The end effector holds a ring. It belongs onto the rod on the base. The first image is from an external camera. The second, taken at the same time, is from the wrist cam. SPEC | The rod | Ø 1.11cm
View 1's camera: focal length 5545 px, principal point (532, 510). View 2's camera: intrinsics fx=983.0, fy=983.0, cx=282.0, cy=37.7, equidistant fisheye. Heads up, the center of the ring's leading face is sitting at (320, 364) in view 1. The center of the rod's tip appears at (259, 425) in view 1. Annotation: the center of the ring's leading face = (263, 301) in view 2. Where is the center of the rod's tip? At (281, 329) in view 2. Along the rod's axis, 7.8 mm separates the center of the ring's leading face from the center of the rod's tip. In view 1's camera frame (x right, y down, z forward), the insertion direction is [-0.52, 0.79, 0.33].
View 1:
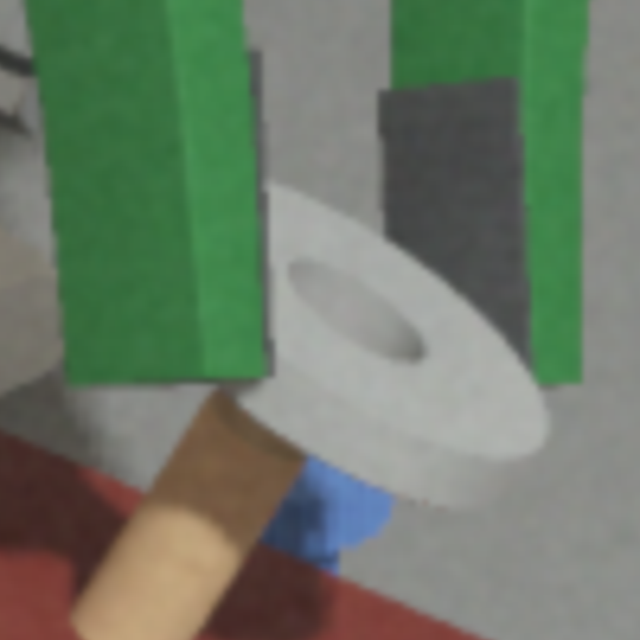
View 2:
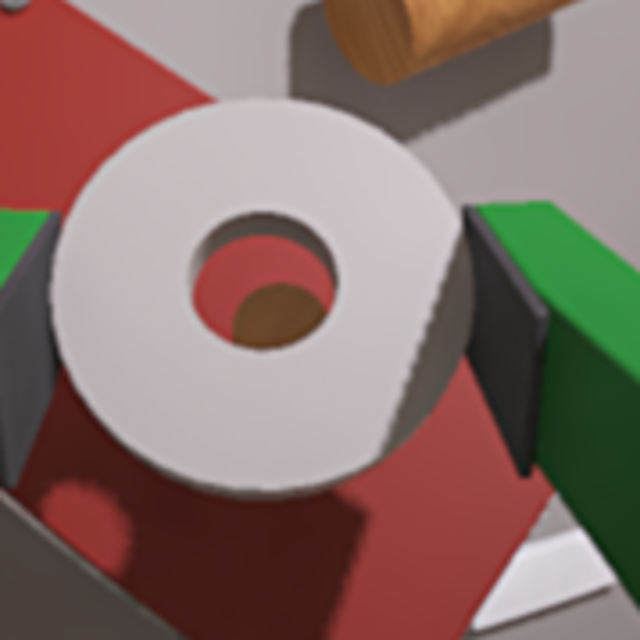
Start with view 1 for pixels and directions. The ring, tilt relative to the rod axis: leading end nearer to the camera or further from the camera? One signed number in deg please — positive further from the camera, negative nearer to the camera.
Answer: 1.2
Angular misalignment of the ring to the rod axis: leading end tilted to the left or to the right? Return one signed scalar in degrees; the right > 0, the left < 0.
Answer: -1.7
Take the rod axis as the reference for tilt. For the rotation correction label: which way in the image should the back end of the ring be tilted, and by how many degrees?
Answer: Left, 1.7°
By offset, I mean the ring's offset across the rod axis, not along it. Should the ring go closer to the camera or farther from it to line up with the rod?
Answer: Closer
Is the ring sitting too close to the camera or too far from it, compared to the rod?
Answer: Too far
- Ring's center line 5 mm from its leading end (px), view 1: (348, 322)
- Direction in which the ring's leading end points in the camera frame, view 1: [-0.54, 0.76, 0.35]
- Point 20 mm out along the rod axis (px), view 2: (283, 268)
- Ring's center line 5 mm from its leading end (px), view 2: (262, 284)
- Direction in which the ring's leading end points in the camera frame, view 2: [-0.01, 0.58, 0.82]
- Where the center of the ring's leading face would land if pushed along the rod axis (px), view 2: (263, 322)
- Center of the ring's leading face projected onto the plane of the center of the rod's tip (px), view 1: (277, 430)
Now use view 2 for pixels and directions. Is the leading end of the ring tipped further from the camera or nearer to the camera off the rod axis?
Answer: Nearer
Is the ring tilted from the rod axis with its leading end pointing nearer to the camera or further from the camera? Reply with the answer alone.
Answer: Nearer
